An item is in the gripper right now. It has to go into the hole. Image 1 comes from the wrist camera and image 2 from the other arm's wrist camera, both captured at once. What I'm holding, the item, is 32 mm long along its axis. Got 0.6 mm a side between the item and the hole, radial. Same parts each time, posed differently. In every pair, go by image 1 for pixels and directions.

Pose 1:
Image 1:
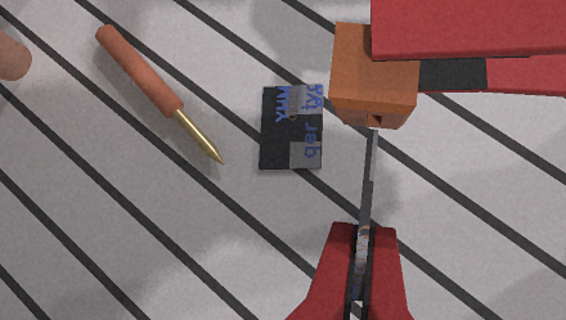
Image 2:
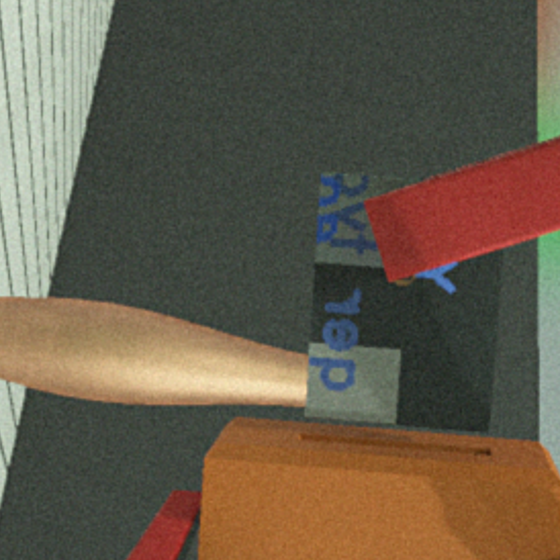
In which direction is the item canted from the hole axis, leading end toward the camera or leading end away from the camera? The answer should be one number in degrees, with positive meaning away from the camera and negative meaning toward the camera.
0
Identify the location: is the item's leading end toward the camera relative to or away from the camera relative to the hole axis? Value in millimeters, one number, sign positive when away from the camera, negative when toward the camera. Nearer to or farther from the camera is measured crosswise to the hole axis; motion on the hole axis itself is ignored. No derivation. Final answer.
0
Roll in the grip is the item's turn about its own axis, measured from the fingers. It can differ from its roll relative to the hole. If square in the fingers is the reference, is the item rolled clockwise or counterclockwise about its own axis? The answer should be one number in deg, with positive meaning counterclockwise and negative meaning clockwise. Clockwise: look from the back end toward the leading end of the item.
0
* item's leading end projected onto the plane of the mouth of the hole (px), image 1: [374, 120]

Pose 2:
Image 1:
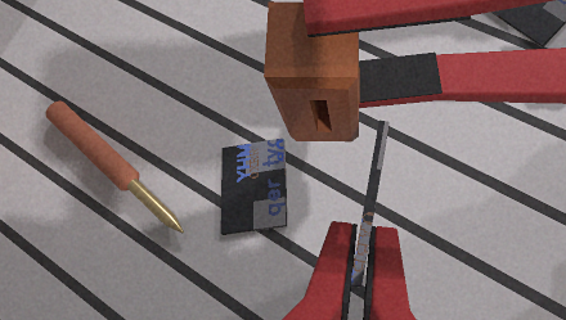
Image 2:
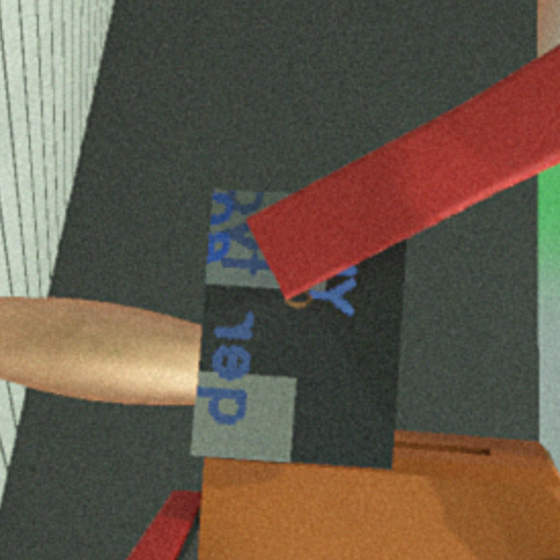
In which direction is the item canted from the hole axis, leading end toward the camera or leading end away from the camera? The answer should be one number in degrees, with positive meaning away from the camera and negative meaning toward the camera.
-1
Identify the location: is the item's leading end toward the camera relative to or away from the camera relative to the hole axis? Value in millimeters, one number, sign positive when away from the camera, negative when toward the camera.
+12
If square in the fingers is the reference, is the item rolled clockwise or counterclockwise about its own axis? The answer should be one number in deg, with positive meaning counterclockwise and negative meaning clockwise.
0
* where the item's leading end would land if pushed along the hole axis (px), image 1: [382, 132]

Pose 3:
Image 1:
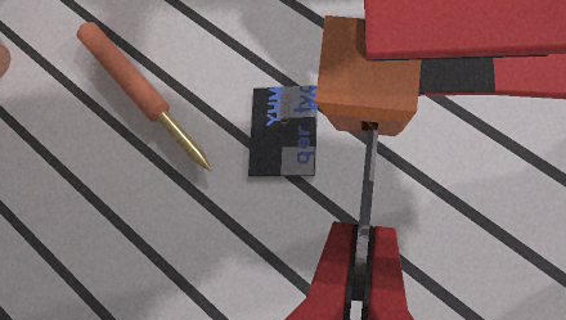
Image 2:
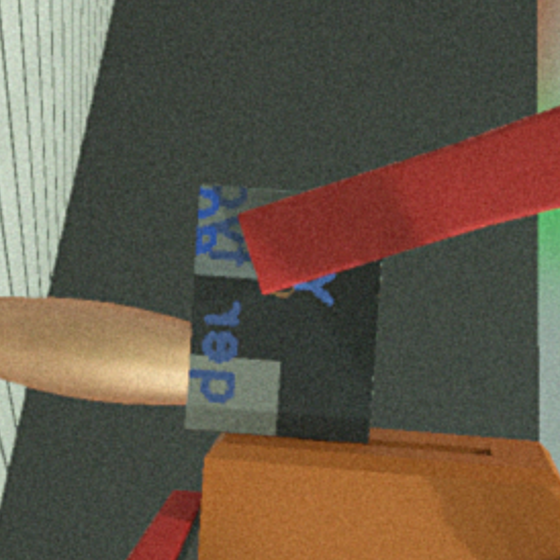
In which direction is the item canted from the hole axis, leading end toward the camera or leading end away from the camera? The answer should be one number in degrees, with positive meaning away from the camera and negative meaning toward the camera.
0
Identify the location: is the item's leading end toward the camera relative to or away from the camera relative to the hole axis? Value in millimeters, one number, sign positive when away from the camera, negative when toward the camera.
+15
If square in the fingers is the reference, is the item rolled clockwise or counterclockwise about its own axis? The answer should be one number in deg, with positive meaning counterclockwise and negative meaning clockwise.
0
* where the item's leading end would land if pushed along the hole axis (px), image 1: [373, 132]
